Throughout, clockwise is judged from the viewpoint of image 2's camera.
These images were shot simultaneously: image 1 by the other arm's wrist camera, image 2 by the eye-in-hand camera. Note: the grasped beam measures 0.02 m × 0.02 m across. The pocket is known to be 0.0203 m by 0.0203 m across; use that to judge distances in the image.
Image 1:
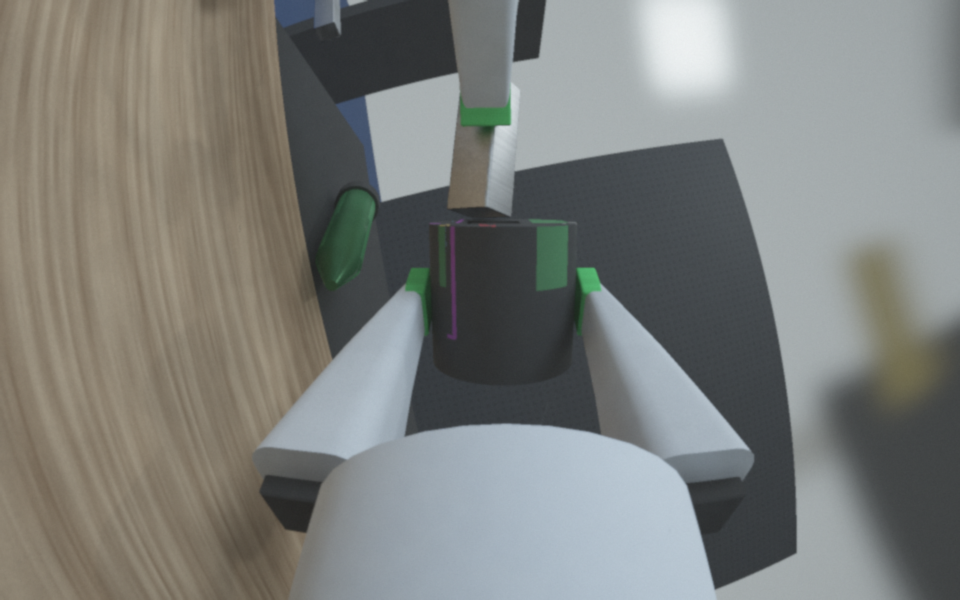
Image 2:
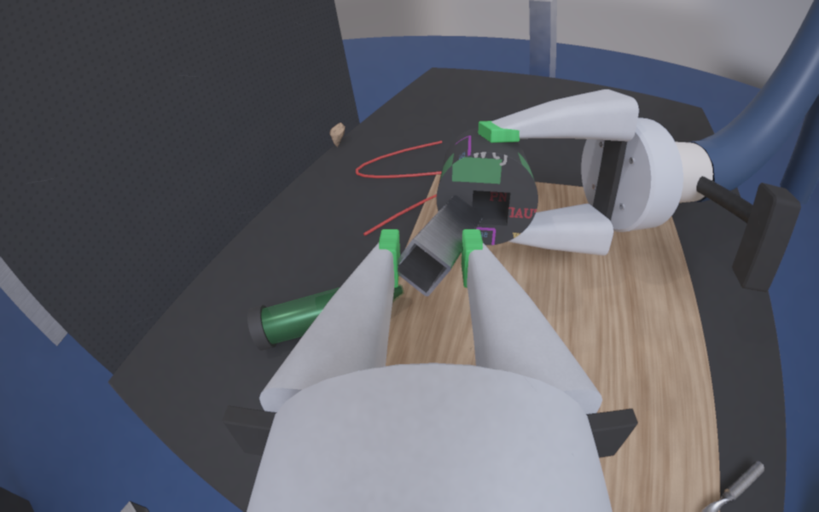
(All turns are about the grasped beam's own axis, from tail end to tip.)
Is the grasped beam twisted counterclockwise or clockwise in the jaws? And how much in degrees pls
Clockwise, 33 deg
